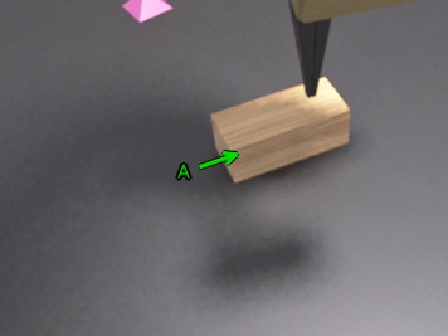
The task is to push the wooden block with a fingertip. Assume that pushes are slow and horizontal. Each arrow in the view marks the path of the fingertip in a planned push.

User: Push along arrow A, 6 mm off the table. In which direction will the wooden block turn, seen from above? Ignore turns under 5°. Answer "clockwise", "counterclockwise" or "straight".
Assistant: straight

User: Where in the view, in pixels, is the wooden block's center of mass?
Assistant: (280, 128)

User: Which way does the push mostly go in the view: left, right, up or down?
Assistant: right

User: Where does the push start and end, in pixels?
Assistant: From (200, 166) to (235, 154)
